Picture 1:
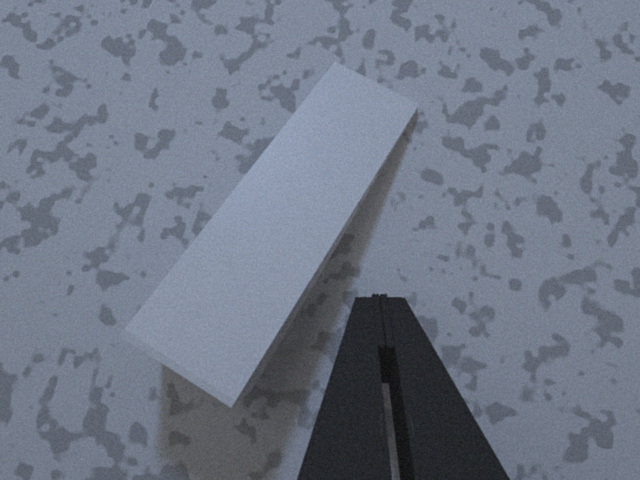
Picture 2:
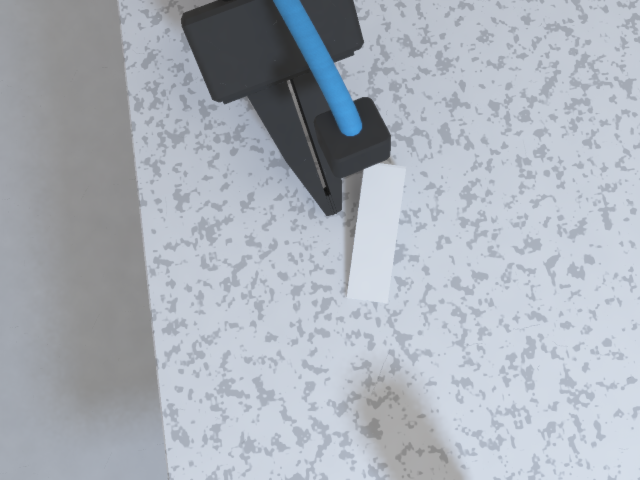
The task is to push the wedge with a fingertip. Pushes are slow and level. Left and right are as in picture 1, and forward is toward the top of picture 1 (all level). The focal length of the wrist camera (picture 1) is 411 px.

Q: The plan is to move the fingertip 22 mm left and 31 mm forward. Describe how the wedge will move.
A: It slides, and turns counterclockwise by about 15° (seen from above).
